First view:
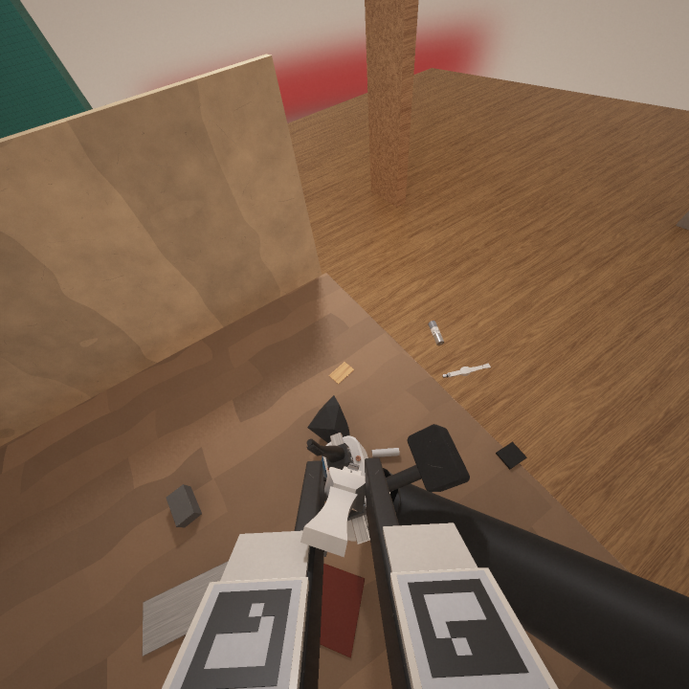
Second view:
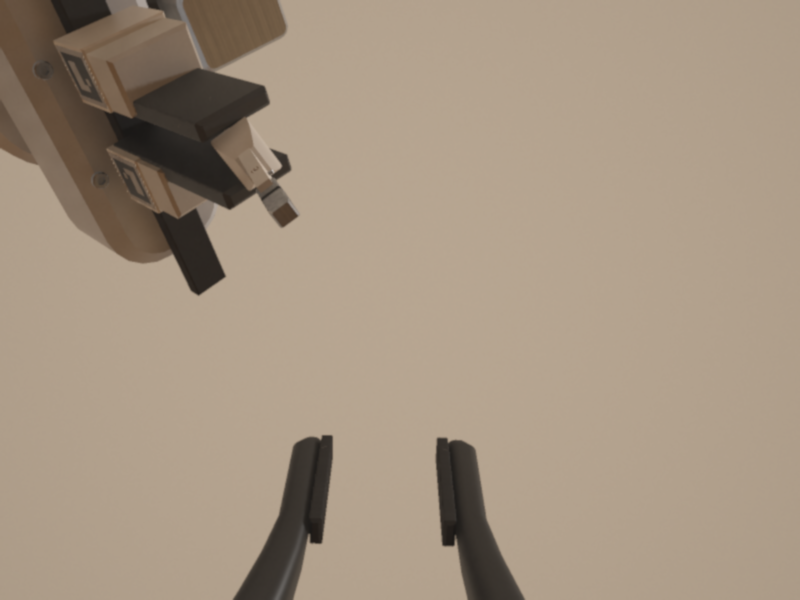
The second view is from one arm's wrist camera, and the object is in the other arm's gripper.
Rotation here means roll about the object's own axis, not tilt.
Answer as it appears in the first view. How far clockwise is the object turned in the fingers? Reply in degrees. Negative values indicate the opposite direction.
17
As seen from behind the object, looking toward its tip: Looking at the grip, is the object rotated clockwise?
Yes
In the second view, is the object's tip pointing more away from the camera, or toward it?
Toward
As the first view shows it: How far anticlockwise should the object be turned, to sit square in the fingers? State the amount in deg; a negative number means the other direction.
17
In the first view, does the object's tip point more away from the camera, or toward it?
Away
